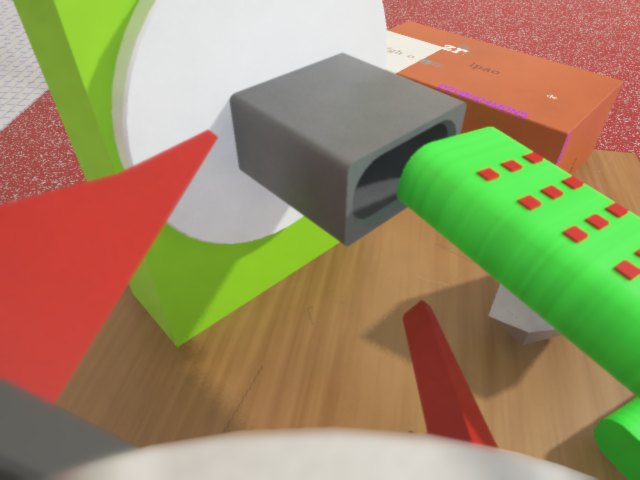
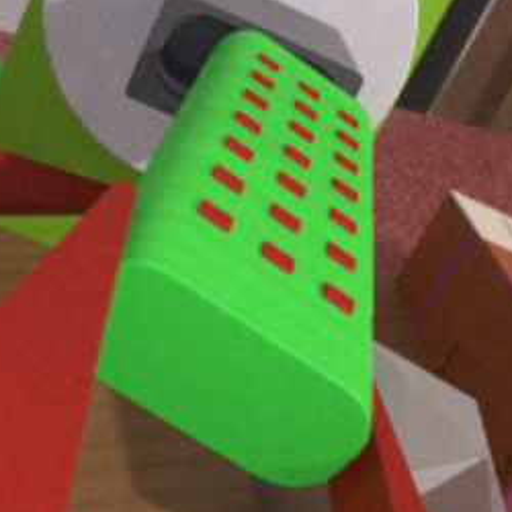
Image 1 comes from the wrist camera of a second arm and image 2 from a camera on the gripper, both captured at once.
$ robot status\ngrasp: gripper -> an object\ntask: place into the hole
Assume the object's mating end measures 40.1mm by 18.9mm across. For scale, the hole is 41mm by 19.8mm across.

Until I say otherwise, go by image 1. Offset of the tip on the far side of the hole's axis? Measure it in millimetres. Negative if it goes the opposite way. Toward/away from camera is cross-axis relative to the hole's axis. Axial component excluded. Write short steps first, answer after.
Image 1: tip at (448, 163), hole at (407, 173)
Image 2: tip at (288, 100), hole at (244, 84)
Let g be the gap along the axis, d the offset away from image 1's camera, and s the offset downward in image 1
s ≈ -7.8 mm
In image 1 it looks 8.6 mm out along the axis: 0.88 g + 0.48 d + 0.02 s = 8.6
In image 2 it looks 3.9 mm out along the axis: 0.26 g + 0.88 d + 0.4 s = 3.9
Solving: g = 6.7 mm, d = 6.0 mm
So: +6.0

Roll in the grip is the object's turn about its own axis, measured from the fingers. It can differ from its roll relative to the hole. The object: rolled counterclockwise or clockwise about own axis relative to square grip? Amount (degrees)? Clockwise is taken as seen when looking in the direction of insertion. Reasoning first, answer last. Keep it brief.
Across its tip, its midline runs from (436, 189) to (460, 133)
Square in the fingers, that would run from (434, 190) to (463, 133)
So it's rolled about 8° counterclockwise
So: 8° counterclockwise

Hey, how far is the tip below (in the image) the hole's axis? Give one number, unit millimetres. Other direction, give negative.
-7.8

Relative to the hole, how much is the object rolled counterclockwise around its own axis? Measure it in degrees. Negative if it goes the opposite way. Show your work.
Across its tip, its midline runs from (436, 189) to (460, 133)
Matched to the hole, that would run from (440, 188) to (456, 135)
So it's rolled about 9° clockwise
So: -9

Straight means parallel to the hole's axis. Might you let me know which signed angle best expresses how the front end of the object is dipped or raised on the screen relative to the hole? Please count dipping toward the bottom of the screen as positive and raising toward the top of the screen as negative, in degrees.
-8°

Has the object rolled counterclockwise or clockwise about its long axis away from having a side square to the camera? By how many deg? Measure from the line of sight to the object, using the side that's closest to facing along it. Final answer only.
31° counterclockwise

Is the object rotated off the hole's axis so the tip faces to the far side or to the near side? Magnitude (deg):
1° to the far side
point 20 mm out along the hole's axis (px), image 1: (466, 205)
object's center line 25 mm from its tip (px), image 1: (519, 214)
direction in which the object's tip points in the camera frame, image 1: [-0.60, -0.61, 0.52]
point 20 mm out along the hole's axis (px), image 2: (245, 109)
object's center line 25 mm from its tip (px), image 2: (278, 140)
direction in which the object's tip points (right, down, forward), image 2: [0.13, -0.52, 0.84]
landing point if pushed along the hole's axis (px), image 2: (286, 92)
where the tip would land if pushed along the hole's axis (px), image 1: (429, 153)
